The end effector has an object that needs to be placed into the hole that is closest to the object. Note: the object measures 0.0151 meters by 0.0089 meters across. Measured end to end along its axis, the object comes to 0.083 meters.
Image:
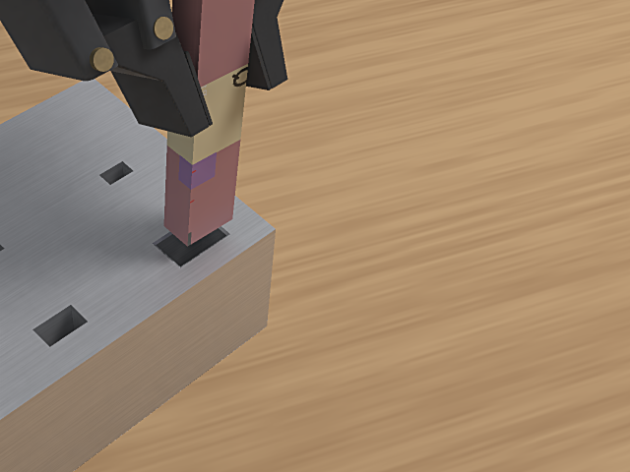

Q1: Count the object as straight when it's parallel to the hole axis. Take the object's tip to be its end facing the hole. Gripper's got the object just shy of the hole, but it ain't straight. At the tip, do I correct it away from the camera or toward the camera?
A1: Away

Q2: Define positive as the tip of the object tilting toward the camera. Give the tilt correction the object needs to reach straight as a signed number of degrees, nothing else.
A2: -4

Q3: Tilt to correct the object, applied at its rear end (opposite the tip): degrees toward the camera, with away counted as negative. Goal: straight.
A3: 4°

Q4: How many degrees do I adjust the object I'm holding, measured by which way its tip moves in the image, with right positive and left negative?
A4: 3°

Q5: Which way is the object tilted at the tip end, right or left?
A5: Left

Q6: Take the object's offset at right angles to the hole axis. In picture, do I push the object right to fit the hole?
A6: No

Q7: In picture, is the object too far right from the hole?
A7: Yes

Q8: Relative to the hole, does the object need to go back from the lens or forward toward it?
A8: Forward toward the lens, 1.5 mm.

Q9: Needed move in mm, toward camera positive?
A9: 1.5 mm
